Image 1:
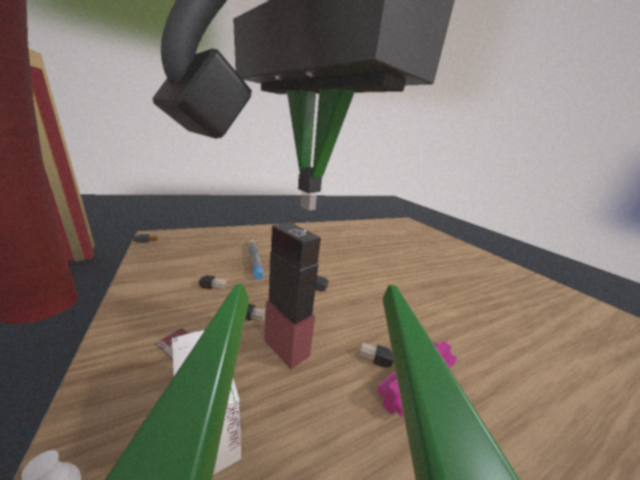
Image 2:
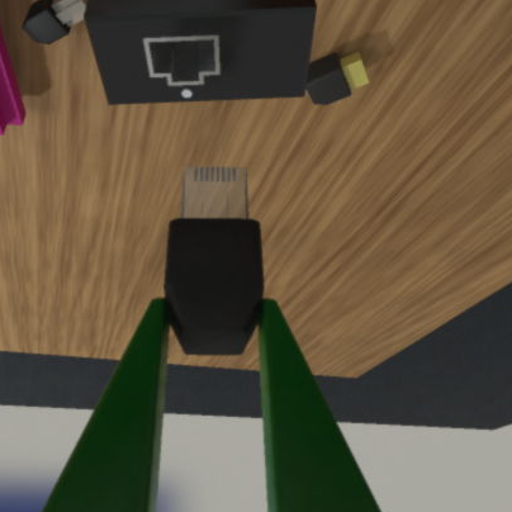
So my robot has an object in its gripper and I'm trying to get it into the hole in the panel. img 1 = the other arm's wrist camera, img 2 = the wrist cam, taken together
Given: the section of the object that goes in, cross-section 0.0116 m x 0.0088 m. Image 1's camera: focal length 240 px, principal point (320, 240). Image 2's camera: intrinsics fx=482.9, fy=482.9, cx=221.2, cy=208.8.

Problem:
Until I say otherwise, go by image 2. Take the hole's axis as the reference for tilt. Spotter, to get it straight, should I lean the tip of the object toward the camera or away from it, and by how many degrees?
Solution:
Toward the camera, 2°

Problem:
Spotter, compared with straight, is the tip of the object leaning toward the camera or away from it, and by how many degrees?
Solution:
Away from the camera, 2°

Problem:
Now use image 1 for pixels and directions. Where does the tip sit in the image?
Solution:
(307, 208)

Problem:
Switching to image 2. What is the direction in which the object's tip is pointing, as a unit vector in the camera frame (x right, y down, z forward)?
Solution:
[0.00, -0.78, 0.63]

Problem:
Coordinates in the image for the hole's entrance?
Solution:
(183, 57)

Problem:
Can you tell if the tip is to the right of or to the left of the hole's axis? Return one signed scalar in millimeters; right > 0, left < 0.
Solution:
+6.2

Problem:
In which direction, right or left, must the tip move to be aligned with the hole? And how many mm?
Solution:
left, 6.2 mm

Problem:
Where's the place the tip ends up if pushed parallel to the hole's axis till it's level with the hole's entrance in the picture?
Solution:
(213, 113)

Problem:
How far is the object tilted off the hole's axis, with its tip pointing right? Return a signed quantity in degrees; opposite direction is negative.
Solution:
+1

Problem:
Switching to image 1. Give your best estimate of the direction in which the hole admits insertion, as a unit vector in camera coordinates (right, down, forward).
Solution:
[-0.11, 0.92, 0.39]

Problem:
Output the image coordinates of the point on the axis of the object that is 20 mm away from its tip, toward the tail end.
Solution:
(309, 184)

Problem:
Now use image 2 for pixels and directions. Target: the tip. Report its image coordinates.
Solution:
(215, 177)

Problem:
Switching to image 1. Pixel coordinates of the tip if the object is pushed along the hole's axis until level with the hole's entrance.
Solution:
(306, 227)

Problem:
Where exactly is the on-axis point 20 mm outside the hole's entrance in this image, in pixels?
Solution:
(299, 209)

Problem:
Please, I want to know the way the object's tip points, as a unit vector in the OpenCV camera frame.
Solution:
[-0.10, 0.90, 0.43]

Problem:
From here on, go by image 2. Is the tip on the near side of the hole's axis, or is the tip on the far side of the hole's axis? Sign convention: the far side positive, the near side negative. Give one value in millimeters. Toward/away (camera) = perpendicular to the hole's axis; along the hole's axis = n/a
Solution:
+13.9

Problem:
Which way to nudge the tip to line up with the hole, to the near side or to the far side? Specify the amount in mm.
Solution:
near side, 13.9 mm

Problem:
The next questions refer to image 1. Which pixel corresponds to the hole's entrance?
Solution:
(297, 232)
